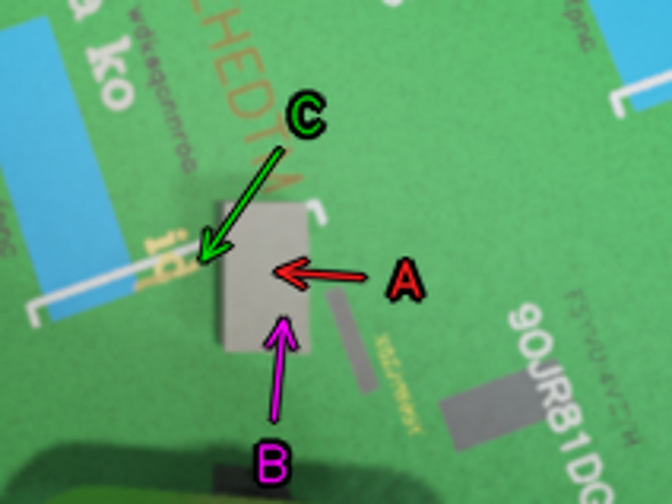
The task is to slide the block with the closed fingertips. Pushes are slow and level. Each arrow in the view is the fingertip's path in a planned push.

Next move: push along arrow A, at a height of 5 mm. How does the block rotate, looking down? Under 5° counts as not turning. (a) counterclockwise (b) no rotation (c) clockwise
b
